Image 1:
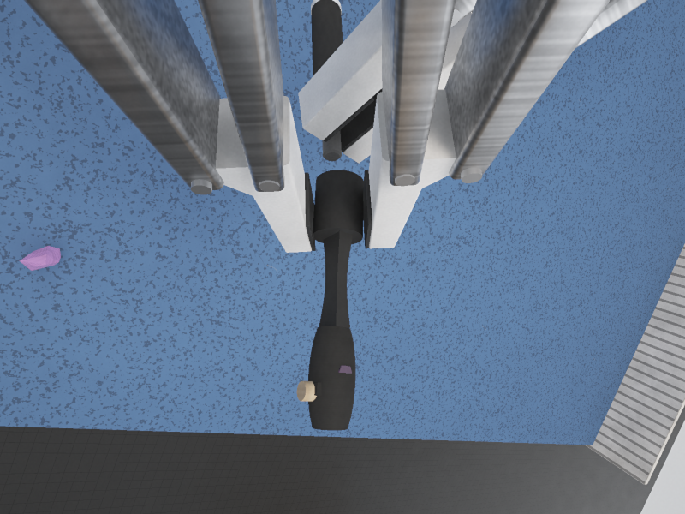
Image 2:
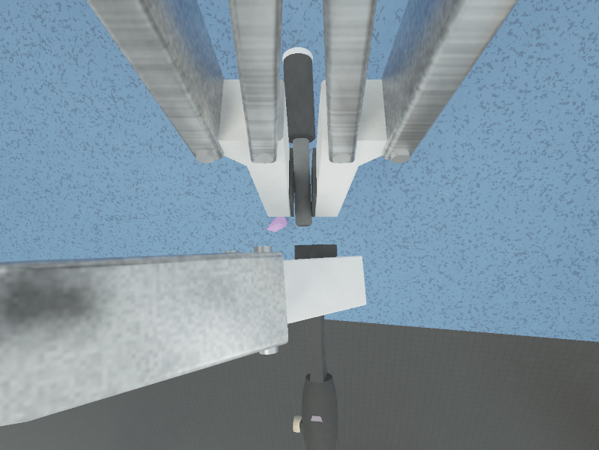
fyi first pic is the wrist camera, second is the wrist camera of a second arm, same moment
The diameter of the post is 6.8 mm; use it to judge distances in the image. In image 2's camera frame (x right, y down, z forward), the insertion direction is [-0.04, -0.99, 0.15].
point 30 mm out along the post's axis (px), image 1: [335, 233]
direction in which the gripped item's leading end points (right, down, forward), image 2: [-0.02, -1.00, 0.05]
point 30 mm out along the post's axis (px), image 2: [306, 300]
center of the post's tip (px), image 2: [303, 225]
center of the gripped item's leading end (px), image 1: [340, 181]
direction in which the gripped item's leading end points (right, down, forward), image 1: [0.03, -0.95, 0.30]
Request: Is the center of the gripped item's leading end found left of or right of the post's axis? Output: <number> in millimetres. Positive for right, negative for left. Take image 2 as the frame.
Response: 4
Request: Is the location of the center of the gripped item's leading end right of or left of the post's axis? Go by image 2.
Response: right
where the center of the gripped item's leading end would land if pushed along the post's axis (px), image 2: [314, 225]
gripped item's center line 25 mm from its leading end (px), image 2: [317, 306]
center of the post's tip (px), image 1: [332, 157]
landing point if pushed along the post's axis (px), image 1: [339, 163]
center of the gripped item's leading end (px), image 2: [315, 244]
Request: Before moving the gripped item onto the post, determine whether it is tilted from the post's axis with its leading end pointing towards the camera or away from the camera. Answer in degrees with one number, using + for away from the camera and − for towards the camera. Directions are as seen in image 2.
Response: -6
